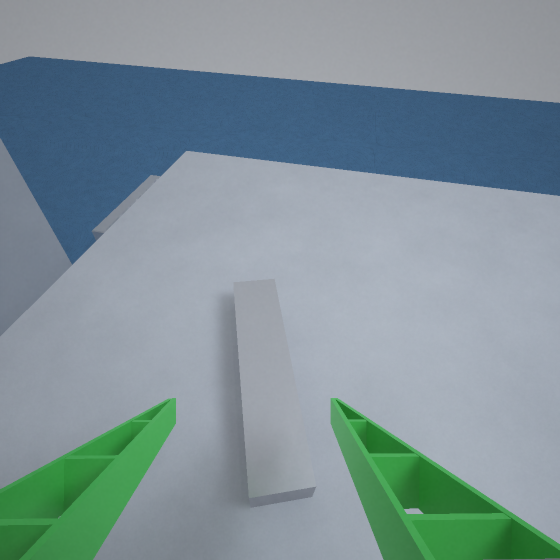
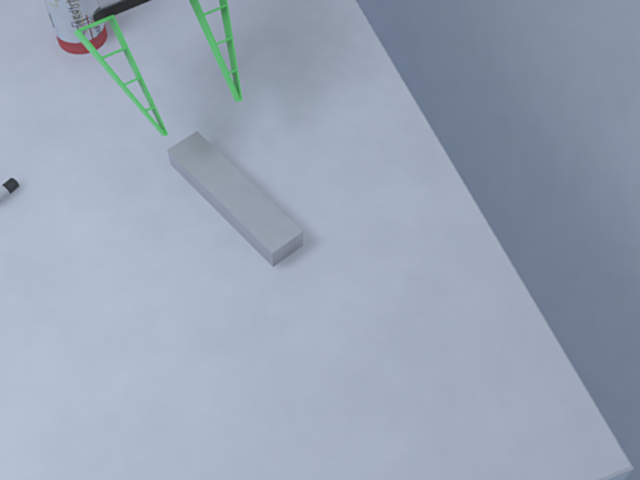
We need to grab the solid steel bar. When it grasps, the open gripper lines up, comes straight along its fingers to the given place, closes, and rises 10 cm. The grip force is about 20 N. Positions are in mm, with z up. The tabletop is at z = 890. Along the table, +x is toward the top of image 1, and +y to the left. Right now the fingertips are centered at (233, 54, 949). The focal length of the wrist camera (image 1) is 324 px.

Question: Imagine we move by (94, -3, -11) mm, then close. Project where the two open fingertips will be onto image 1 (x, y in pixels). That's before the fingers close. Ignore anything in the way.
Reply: (217, 273) and (316, 275)

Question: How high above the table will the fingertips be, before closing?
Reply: 48 mm

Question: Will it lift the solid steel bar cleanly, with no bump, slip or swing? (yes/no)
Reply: no

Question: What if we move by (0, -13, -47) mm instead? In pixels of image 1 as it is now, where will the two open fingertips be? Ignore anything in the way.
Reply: (219, 450) and (343, 449)

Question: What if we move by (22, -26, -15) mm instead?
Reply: (244, 379) and (372, 379)

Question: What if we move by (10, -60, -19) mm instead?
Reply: (314, 408) and (446, 408)

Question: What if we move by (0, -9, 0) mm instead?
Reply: (196, 411) and (350, 410)

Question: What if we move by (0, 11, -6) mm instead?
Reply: (153, 416) and (304, 416)

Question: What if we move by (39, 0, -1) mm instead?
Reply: (194, 335) and (321, 335)

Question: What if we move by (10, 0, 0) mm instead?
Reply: (181, 388) and (328, 388)
